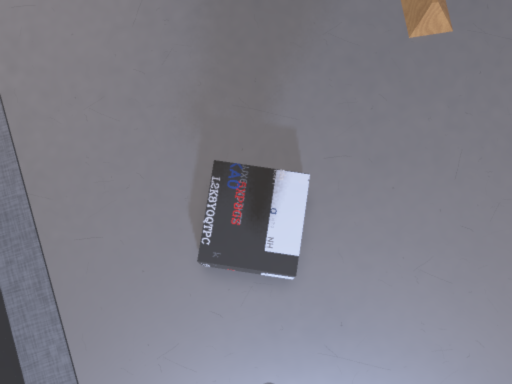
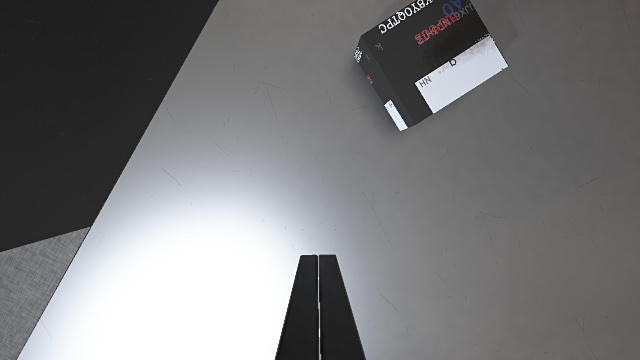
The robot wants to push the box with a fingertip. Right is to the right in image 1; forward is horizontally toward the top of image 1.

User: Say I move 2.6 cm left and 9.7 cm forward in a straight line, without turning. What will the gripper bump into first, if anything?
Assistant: Nothing
